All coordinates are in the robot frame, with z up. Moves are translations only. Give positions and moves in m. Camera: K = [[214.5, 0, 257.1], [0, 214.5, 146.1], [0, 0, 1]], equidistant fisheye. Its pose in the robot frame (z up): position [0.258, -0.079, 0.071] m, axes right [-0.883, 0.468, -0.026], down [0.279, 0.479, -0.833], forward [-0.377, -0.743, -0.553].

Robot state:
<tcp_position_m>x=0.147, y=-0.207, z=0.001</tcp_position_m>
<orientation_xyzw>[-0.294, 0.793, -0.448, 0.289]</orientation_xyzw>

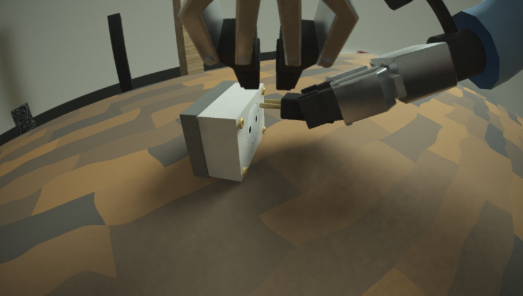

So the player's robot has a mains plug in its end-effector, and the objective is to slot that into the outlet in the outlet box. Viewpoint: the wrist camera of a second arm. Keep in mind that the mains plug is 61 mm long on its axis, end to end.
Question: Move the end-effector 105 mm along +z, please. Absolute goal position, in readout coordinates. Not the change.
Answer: x=0.147, y=-0.207, z=0.106
